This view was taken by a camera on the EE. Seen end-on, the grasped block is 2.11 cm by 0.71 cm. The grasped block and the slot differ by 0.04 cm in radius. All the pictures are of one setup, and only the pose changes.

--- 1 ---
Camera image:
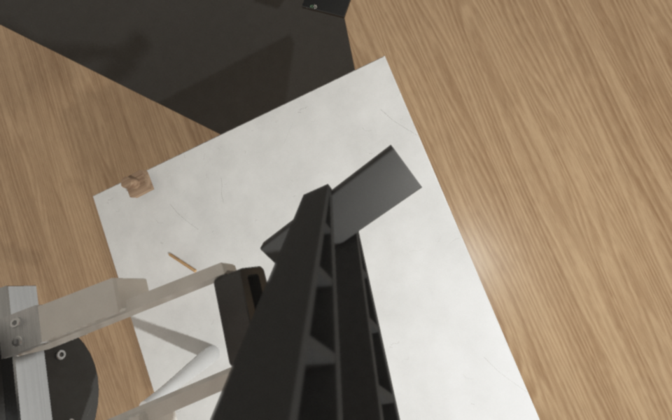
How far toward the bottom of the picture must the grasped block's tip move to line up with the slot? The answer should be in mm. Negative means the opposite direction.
13.3
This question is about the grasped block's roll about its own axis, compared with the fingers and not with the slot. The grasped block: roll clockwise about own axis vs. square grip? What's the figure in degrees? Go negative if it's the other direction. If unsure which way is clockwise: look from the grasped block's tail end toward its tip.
18
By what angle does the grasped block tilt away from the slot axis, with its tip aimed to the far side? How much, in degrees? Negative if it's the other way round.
-1
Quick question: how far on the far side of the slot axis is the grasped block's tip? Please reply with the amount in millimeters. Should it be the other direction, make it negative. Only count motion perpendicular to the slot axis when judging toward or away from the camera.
6.5
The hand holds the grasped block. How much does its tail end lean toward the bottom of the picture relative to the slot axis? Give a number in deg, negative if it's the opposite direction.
-13

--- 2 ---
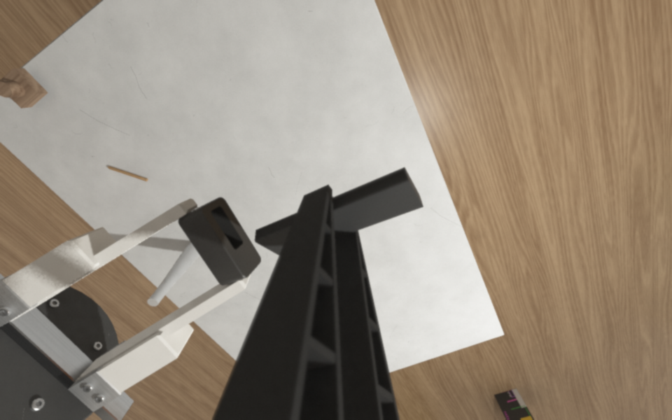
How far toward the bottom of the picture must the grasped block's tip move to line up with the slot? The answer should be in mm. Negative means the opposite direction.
-15.1
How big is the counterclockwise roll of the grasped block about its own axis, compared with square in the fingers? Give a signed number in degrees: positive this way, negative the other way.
13
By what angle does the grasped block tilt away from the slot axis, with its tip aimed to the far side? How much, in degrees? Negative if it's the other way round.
-1
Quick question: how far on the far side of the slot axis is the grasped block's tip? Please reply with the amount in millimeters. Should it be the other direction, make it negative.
6.9
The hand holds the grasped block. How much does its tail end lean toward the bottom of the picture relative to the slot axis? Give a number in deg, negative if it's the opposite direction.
-1

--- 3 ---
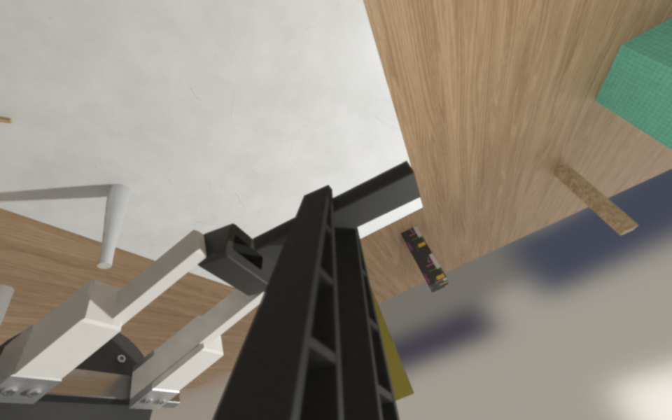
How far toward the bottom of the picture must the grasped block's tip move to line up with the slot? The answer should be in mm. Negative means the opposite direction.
-2.1
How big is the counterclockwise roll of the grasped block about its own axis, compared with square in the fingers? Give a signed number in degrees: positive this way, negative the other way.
19
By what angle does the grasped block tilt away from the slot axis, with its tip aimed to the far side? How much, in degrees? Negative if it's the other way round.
-5
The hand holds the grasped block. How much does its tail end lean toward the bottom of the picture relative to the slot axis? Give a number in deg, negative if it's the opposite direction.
-8

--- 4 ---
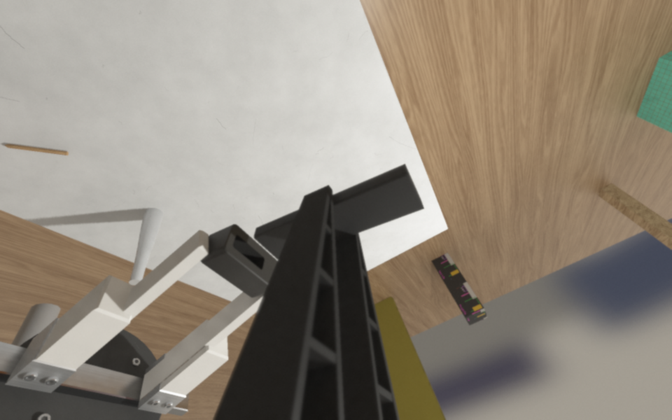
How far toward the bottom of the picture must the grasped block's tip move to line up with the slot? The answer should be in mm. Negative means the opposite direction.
0.0
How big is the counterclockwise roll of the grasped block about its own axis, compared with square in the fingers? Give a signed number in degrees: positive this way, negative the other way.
0
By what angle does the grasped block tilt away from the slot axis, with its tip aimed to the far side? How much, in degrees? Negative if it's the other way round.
0
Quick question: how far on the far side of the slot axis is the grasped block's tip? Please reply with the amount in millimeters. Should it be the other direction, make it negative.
0.0
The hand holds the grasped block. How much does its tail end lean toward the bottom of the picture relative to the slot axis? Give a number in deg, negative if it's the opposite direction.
0
